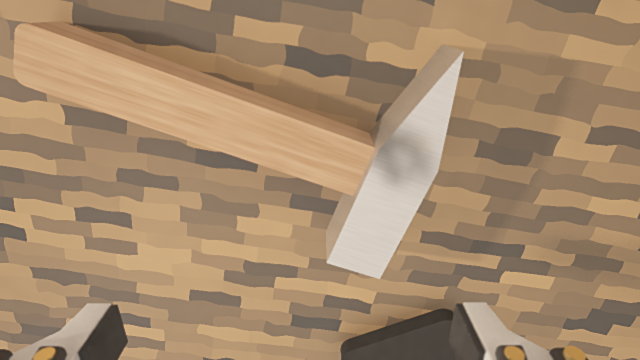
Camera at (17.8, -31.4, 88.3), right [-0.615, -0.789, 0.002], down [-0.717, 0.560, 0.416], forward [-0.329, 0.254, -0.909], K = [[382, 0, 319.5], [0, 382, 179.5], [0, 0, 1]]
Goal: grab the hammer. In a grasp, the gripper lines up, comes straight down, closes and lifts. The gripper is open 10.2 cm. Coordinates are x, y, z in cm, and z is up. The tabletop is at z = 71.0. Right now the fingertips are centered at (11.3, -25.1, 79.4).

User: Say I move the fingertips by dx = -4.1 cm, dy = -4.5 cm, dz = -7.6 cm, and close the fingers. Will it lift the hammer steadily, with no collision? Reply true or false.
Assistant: true

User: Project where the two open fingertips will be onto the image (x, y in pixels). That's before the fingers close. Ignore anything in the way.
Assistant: (318, 214) and (523, 214)

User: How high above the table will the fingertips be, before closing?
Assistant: 0.8 cm

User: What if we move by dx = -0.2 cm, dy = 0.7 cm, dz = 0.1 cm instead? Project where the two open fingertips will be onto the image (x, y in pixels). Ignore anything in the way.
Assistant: (111, 340) and (435, 339)
